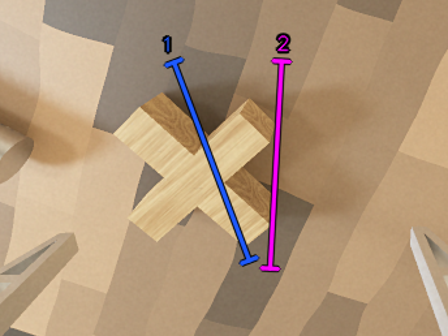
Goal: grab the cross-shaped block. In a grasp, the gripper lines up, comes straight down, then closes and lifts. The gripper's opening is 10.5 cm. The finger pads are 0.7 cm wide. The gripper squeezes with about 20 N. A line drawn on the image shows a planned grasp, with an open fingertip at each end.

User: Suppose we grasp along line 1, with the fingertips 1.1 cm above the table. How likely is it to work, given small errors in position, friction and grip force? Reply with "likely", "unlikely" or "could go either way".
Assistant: likely
